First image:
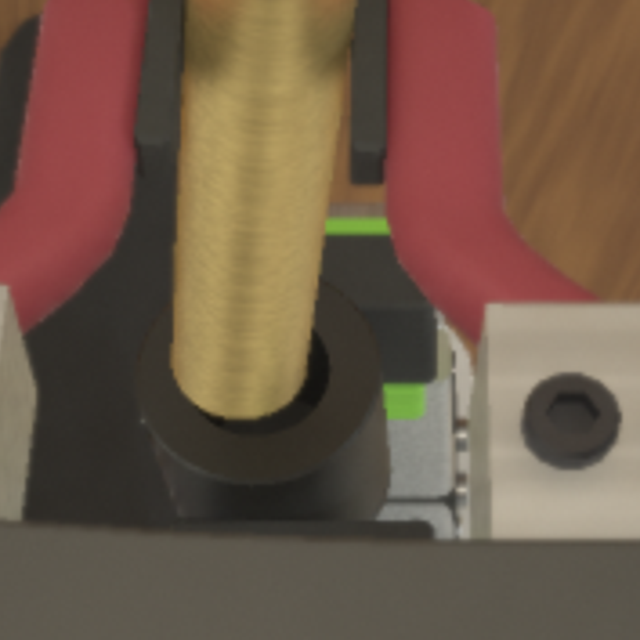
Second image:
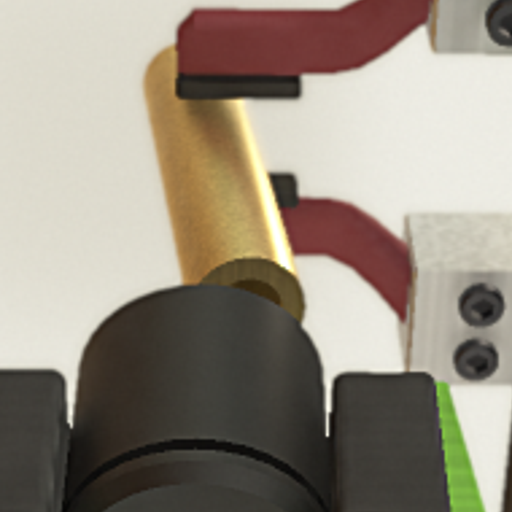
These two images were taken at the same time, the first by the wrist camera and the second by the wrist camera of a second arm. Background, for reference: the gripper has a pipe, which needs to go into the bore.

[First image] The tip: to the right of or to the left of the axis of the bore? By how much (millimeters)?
left, 1.4 mm
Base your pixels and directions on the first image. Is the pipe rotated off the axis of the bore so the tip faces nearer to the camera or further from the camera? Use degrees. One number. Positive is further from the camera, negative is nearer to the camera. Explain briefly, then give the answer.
Tip at [239, 362]
30 mm back along its center line: [258, 141]
If it were straight, that would be at [195, 179]
The difference has a component of 28.4 px further from the camera
At about 11.14 px/mm, that's 28.4 / 11.14 = 2.5 mm
Its tail end leans asin(2.5 / 30) = 5° that way, so its tip points nearer to the camera
=> -5
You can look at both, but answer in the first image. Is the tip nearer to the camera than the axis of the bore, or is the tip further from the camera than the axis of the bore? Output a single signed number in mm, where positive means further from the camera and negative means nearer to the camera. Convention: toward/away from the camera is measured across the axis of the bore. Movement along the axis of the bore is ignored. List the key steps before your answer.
The first image: tip at [239, 362], bore at [257, 370]
The second image: tip at [247, 310], bore at [201, 380]
Let g be the gap along the axis, d the offset away from the first image's camera, and s the offset to the right in the first image
s ≈ -1.4 mm
In the first image it looks 1.1 mm out along the axis: 0.46 g + 0.89 d + 0.01 s = 1.1
In the second image it looks 7.0 mm out along the axis: 0.64 g + 0.17 d - 0.75 s = 7.0
Solving: g = 10.4 mm, d = -4.1 mm
=> -4.1
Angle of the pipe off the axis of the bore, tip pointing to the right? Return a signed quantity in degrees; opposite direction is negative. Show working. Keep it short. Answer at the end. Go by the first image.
Tip at [239, 362]
30 mm back along its center line: [258, 141]
If it were straight, that would be at [195, 179]
The difference has a component of 70.0 px to the right
At about 13.48 px/mm, that's 70.0 / 13.48 = 5.2 mm
Its tail end leans asin(5.2 / 30) = 10° that way, so its tip points to the left
=> -10
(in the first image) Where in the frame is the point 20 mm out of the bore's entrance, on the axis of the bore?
[233, 265]
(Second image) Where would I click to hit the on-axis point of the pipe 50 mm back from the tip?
[195, 109]
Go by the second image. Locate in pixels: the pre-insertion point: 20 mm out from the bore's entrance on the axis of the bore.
[205, 254]
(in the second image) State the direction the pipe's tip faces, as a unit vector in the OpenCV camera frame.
[0.17, 0.51, -0.84]
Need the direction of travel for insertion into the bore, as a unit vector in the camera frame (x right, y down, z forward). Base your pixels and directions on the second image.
[0.04, 0.64, -0.77]
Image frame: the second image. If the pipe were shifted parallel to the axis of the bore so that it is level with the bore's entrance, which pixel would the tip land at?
[247, 377]
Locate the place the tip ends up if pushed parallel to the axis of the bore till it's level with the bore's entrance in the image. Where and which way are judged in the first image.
[251, 412]
